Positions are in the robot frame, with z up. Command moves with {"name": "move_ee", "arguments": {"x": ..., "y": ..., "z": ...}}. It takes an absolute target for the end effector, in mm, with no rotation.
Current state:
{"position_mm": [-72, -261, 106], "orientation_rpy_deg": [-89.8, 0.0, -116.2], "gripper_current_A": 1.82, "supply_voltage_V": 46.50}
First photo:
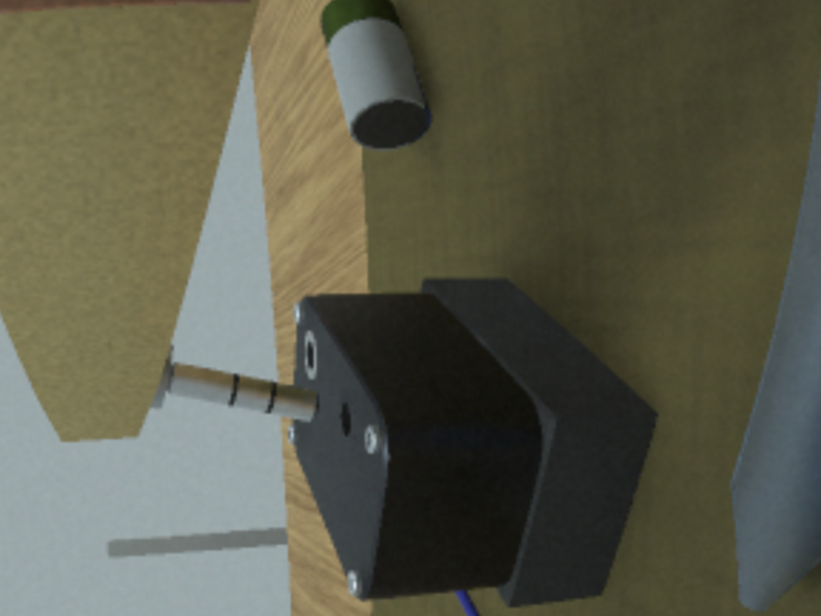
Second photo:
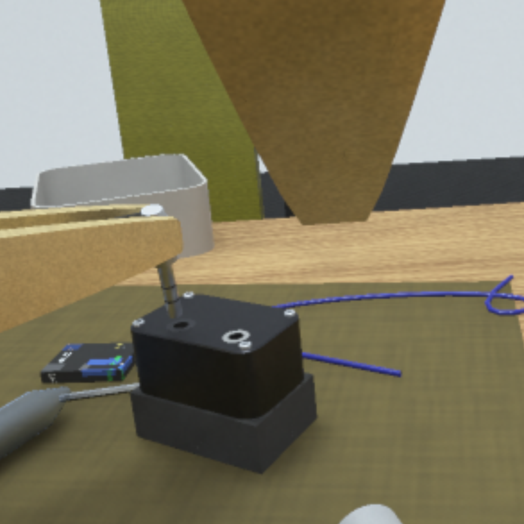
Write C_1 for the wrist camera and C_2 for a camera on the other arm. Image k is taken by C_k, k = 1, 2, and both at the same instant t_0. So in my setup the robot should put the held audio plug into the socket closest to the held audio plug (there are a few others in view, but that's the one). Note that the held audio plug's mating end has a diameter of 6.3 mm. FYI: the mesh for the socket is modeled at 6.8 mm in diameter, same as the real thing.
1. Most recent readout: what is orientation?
[-89.8, 0.0, -116.2]

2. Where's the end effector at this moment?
[-72, -261, 106]
